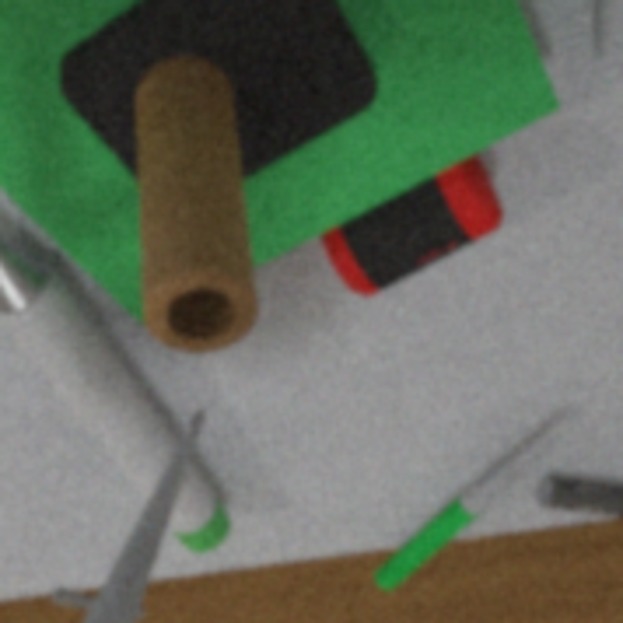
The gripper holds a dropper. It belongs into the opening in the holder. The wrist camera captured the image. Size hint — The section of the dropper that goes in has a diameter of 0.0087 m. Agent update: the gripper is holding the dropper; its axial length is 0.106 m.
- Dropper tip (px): (201, 410)
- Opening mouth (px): (201, 315)
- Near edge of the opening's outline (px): (199, 289)
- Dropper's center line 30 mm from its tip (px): (125, 586)
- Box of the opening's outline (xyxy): [165, 289, 236, 340]
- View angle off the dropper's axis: 67°
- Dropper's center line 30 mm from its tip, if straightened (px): (214, 580)
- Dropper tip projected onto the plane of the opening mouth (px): (198, 359)
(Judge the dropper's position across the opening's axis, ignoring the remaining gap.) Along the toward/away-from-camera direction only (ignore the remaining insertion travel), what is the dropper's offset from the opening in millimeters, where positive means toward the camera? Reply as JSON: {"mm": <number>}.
{"mm": -9.9}
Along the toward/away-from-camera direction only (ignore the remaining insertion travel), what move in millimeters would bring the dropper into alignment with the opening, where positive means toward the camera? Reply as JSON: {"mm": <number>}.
{"mm": 9.9}
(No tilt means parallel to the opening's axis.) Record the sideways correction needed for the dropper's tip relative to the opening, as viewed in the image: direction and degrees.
Left, 26°
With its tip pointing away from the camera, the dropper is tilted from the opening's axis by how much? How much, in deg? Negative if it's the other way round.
-13
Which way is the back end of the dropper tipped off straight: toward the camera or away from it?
The back end is tipped away from the camera.
